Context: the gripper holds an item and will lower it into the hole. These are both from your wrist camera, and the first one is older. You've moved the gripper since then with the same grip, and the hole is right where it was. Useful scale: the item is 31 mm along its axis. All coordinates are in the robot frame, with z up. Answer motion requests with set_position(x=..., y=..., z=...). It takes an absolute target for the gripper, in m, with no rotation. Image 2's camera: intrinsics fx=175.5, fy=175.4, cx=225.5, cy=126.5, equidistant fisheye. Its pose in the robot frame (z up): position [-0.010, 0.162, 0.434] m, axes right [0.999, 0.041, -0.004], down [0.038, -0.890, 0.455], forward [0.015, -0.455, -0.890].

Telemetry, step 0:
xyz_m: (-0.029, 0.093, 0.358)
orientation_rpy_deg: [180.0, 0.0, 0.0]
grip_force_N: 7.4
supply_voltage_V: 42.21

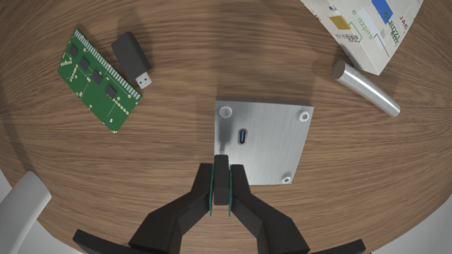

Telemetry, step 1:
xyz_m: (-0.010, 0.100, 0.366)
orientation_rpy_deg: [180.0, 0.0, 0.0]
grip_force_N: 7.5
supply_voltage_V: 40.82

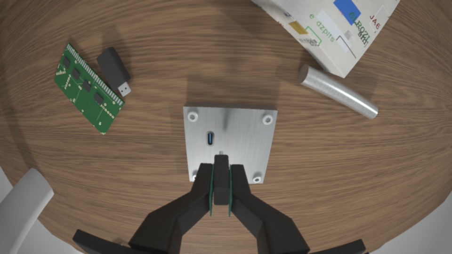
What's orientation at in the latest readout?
[180.0, 0.0, 0.0]

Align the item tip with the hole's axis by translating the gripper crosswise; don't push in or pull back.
set_position(x=-0.017, y=0.107, z=0.366)

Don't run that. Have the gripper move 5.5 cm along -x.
set_position(x=-0.065, y=0.100, z=0.366)
